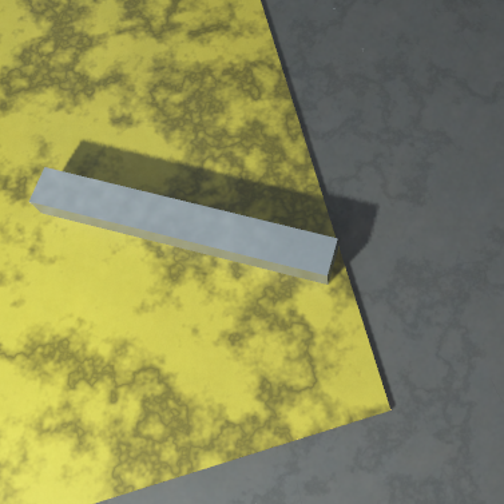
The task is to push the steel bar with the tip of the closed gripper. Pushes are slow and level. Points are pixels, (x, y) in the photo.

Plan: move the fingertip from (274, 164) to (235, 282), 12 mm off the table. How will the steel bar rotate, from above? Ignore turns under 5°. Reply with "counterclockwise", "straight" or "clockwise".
clockwise
